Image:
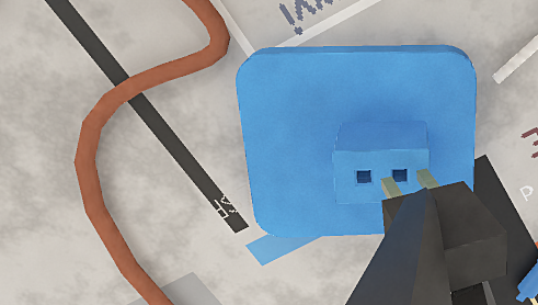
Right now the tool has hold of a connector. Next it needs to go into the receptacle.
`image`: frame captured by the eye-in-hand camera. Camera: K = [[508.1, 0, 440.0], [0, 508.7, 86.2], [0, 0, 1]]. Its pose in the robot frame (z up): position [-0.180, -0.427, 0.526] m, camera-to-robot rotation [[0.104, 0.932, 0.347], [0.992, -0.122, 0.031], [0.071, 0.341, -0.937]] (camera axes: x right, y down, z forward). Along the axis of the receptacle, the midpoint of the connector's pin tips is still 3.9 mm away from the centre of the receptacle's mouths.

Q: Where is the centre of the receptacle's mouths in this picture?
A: [382, 177]
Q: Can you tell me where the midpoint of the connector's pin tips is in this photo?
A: [404, 178]
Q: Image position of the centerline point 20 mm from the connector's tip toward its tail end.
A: [425, 210]
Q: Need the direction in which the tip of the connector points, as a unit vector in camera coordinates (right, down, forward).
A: [-0.36, -0.31, 0.88]
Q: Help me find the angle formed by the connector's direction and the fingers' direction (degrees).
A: 22°
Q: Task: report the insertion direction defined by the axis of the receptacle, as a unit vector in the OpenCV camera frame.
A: [-0.07, -0.34, 0.94]
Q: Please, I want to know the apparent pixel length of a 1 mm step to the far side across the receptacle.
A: 2.6
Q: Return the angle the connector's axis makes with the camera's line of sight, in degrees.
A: 34°
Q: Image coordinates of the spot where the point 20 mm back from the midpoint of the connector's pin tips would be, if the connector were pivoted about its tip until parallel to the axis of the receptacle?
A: [404, 213]
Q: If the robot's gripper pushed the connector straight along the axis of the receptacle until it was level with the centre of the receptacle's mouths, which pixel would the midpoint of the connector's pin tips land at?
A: [404, 172]
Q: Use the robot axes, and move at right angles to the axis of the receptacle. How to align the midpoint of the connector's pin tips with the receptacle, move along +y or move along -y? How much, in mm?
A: -y, 8 mm
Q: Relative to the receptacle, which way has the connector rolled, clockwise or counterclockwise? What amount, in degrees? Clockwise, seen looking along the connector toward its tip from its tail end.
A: counterclockwise, 2°
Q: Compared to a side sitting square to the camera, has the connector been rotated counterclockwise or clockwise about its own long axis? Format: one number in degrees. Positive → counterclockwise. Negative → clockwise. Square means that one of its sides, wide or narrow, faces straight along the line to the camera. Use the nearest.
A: -25
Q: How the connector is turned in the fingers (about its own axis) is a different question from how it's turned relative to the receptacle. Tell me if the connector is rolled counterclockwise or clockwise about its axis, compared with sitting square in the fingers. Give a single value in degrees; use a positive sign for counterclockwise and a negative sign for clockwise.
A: -28
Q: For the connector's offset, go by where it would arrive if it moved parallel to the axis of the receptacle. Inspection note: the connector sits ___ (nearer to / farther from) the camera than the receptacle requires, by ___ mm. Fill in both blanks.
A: Nearer to, 2 mm
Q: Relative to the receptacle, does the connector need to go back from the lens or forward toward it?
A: Back from the lens, 2 mm.
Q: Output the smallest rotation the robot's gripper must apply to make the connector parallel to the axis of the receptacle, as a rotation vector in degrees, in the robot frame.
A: [17, -1, 0]
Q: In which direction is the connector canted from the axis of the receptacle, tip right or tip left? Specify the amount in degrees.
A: left, 17°
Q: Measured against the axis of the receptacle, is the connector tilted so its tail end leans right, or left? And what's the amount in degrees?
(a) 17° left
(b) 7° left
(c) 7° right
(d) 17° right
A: d
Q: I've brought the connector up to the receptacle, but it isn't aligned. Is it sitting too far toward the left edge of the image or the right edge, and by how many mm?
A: The right edge, 7 mm
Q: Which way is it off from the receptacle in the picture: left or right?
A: Right
